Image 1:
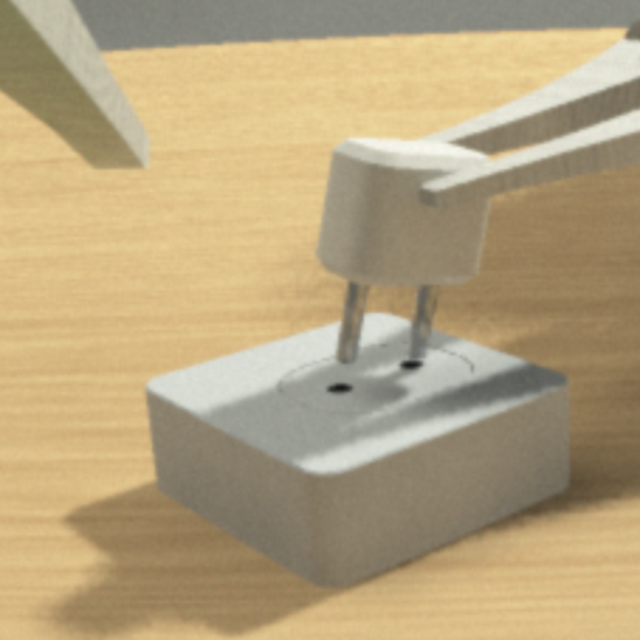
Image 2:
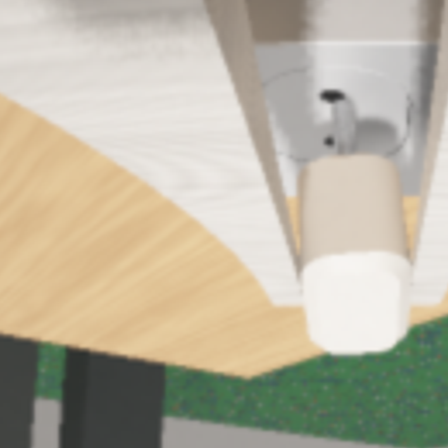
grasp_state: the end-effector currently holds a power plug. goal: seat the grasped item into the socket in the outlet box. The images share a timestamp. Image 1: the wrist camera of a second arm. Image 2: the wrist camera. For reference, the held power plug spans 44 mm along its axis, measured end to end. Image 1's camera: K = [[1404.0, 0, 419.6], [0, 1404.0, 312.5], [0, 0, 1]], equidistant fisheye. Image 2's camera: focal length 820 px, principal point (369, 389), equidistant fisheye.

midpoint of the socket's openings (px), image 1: (376, 376)
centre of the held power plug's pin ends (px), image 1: (381, 358)
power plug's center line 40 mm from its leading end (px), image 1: (414, 167)
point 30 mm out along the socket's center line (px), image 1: (368, 236)
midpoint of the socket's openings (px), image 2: (334, 119)
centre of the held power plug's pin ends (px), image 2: (343, 137)
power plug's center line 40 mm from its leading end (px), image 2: (357, 297)
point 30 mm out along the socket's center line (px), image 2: (331, 247)
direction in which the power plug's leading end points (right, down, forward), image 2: [-0.08, -0.91, 0.41]
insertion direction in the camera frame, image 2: [0.00, -0.98, 0.21]
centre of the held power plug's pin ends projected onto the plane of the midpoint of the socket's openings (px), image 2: (343, 119)
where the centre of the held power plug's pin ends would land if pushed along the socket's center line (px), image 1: (382, 378)

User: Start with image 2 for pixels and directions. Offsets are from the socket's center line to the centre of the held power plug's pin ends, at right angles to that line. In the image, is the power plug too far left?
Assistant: No

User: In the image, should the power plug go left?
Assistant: Yes

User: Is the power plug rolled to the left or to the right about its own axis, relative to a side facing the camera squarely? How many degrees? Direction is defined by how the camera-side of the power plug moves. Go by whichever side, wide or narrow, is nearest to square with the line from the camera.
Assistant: right, 1°

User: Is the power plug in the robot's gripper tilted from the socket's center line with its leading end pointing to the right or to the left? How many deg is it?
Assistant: left, 4°

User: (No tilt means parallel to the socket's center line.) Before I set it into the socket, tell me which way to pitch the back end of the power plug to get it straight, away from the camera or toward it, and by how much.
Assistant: Away from the camera by 12°

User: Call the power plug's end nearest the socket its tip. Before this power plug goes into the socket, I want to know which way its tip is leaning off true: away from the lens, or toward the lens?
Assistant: Away from the lens

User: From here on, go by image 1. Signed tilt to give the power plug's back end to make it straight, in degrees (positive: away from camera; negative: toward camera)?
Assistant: -4°
